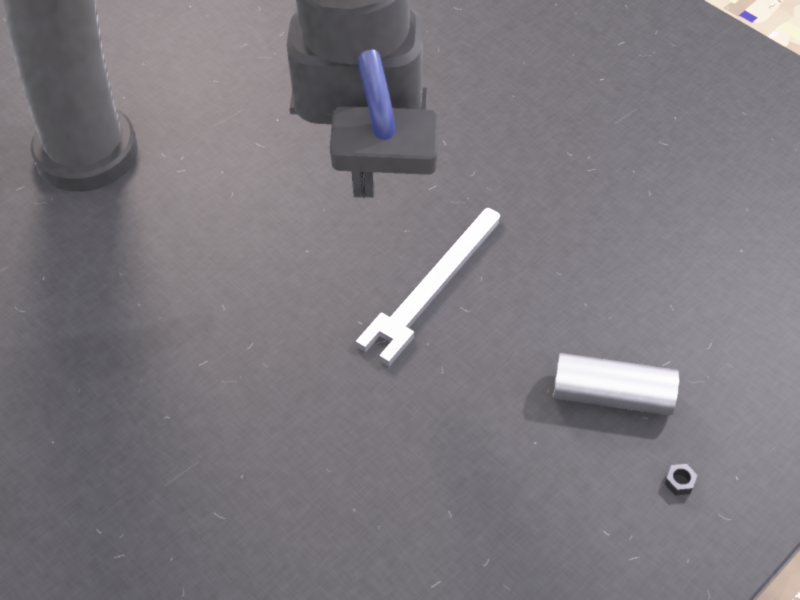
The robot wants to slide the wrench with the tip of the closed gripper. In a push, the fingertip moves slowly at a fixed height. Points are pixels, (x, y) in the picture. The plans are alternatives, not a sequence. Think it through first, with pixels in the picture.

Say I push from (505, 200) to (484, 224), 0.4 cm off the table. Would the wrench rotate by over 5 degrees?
Center of mass: (430, 287)
The line of the push goes through the center of mass.
That leaves almost no lever to turn it.
Answer: No.

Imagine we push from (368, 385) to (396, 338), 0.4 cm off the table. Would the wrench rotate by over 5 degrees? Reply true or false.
Center of mass: (430, 287)
Looking along the push, its line passes 0.3 cm left of the center of mass.
That leaves almost no lever to turn it.
Answer: false

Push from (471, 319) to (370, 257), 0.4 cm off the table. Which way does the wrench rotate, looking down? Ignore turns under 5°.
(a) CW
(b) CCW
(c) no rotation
Center of mass: (430, 287)
Looking along the push, its line passes 0.5 cm left of the center of mass.
Pushing on the left turns it clockwise.
Answer: a

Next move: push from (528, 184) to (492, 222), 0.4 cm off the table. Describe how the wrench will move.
Center of mass: (430, 287)
The line of the push goes through the center of mass.
That leaves almost no lever to turn it.
Answer: It slides along with almost no turn.

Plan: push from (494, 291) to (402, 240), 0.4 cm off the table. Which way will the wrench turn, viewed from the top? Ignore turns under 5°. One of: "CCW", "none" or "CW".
Center of mass: (430, 287)
Looking along the push, its line passes 2.6 cm right of the center of mass.
Pushing on the right turns it counterclockwise.
Answer: CCW

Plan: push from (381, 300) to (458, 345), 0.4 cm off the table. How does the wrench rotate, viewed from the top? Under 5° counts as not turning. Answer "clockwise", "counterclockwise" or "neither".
Center of mass: (430, 287)
Looking along the push, its line passes 3.3 cm right of the center of mass.
Pushing on the right turns it counterclockwise.
Answer: counterclockwise
